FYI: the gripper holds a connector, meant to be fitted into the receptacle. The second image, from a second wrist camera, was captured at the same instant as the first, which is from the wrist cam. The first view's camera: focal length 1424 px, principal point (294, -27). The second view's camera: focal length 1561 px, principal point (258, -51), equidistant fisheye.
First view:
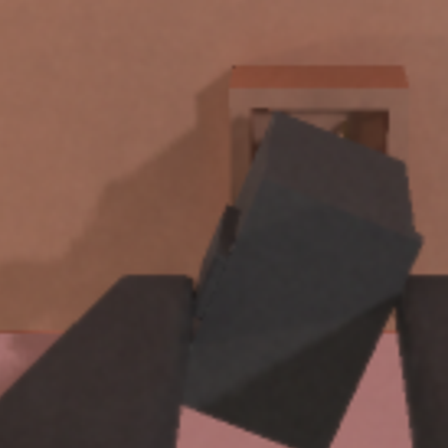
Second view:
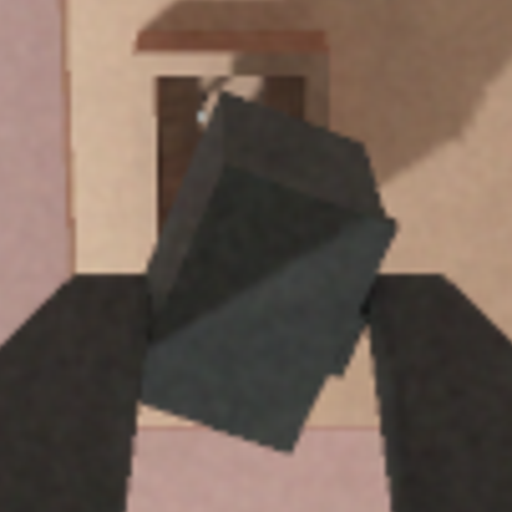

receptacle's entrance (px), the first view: (319, 202)
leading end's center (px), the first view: (301, 224)
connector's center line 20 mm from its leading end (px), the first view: (295, 306)
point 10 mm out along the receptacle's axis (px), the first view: (320, 237)
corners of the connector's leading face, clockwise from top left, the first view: (275, 108), (405, 161), (327, 336), (199, 286)
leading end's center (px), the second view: (250, 212)
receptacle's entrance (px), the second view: (231, 178)
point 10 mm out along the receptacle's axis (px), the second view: (229, 214)
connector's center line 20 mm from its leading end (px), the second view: (257, 298)
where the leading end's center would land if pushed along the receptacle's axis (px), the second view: (250, 184)
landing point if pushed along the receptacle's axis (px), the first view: (301, 197)

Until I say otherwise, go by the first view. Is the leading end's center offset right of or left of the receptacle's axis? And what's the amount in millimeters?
left, 2.0 mm

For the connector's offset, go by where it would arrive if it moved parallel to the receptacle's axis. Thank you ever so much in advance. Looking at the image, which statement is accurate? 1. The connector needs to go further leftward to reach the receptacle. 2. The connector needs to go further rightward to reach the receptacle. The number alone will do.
2

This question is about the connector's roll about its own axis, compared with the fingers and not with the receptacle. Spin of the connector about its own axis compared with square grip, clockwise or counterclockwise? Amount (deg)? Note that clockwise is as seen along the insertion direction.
clockwise, 22.3°

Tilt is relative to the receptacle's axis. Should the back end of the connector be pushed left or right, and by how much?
Right, 1.8°

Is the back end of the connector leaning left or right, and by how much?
Left, 1.8°

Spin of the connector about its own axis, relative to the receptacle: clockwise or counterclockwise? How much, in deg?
clockwise, 22.3°

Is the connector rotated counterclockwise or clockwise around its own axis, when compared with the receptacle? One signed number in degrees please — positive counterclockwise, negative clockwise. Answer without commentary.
-22.3

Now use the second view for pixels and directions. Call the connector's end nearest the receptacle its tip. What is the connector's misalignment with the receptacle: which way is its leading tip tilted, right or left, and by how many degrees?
Left, 1.8 degrees

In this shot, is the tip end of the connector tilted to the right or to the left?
It's tilted to the left.
